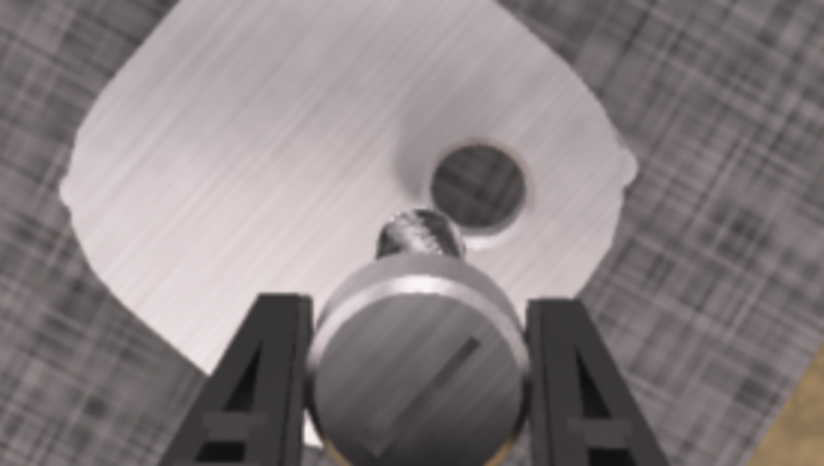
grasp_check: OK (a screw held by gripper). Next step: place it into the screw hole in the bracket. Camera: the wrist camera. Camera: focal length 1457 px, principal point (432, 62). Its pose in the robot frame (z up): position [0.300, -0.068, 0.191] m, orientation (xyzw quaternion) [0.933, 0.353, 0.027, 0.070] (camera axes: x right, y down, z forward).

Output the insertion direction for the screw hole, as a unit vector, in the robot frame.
[0.00, 0.00, -1.00]

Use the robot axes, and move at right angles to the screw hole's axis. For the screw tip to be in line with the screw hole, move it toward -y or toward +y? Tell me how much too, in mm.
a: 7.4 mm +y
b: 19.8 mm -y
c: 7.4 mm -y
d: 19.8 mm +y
a

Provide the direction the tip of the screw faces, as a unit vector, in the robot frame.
[0.00, 0.00, -1.00]

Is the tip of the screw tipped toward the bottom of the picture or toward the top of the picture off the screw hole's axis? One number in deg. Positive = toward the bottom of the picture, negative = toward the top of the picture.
0

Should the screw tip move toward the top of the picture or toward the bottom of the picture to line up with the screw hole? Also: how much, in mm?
up, 4.0 mm

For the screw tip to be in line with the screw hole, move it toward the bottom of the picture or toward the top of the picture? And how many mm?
up, 4.0 mm

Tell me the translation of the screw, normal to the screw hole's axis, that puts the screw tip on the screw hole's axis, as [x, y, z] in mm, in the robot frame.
[2.4, 7.4, 0.0]

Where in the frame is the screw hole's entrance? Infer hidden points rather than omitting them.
(478, 193)

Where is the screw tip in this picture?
(420, 248)

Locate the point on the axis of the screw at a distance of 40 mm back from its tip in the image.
(418, 378)

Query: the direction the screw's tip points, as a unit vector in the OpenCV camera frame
[0.00, -0.15, 0.99]

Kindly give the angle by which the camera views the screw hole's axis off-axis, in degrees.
14°

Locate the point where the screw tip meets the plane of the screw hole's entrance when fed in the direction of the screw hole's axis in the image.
(421, 226)

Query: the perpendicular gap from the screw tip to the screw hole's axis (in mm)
7.8 mm
